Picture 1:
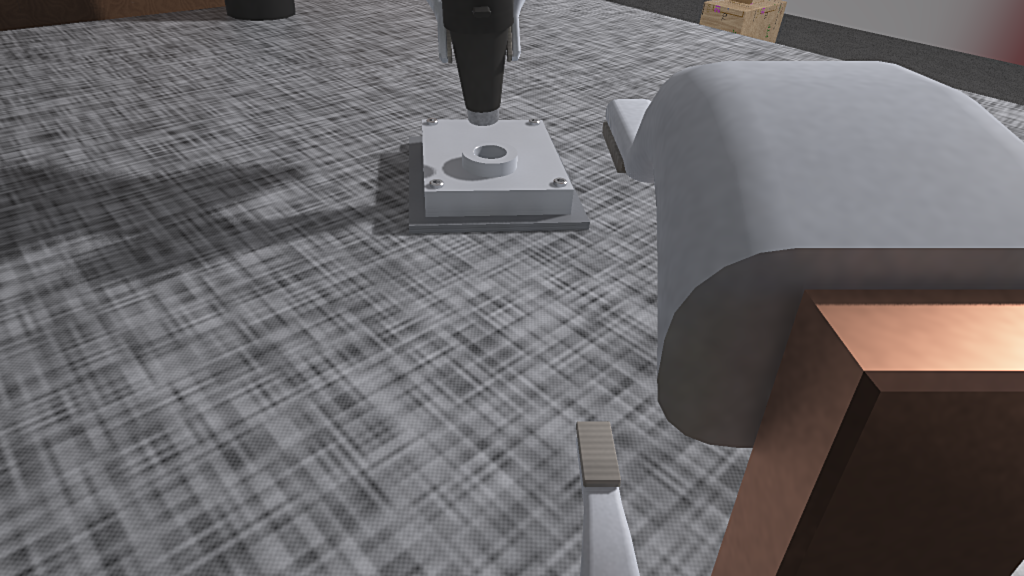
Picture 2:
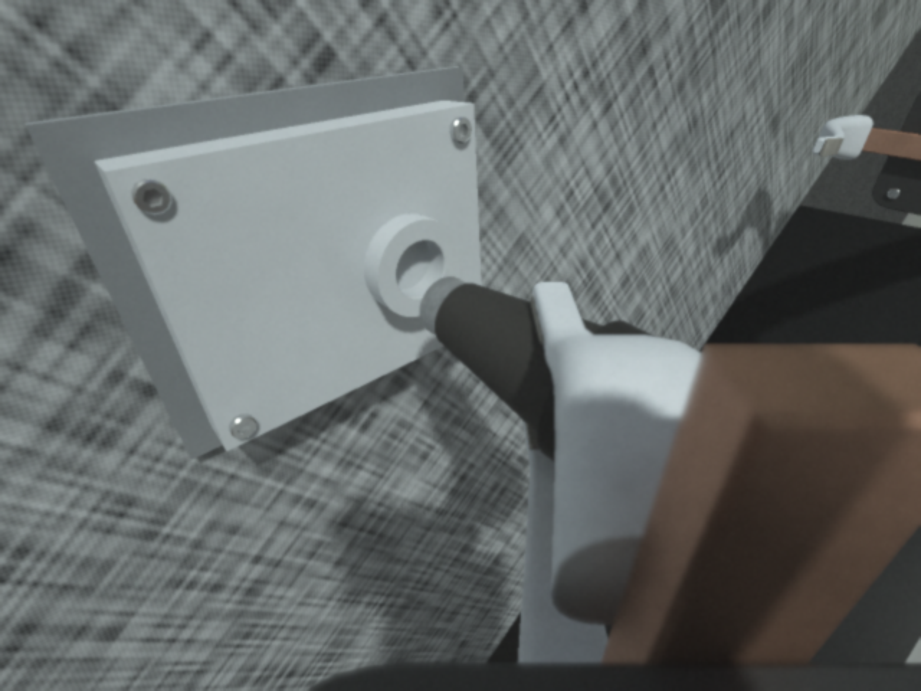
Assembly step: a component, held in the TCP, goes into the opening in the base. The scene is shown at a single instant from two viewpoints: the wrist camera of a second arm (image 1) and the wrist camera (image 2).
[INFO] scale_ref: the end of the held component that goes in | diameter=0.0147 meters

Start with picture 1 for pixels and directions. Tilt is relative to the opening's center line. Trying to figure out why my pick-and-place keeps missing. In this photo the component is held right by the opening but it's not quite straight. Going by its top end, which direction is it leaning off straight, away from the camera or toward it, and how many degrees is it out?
Toward the camera, 4°
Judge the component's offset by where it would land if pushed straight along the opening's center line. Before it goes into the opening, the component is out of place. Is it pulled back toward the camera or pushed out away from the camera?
Pushed out
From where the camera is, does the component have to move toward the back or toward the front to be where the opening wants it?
front
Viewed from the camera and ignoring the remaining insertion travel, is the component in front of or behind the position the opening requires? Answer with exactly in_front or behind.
behind
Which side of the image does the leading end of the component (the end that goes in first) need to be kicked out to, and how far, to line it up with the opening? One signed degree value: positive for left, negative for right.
4°
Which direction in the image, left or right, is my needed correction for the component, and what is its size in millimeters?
Right, 3 mm
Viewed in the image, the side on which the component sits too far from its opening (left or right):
Left
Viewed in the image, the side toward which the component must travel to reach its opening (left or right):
Right
